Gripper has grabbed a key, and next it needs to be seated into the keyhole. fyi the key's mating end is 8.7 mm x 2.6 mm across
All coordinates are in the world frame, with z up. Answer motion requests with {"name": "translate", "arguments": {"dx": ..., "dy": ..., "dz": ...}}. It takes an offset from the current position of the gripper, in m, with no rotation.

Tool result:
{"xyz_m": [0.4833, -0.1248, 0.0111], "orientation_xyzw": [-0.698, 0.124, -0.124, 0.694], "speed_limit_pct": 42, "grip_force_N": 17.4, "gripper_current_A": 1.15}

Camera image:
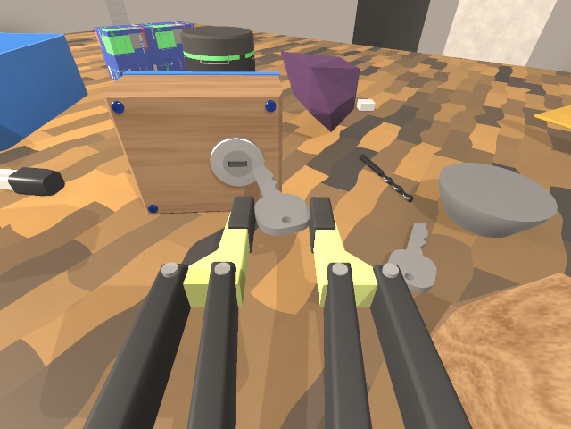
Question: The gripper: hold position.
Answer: {"name": "translate", "arguments": {"dx": 0.0000, "dy": 0.0000, "dz": 0.0000}}
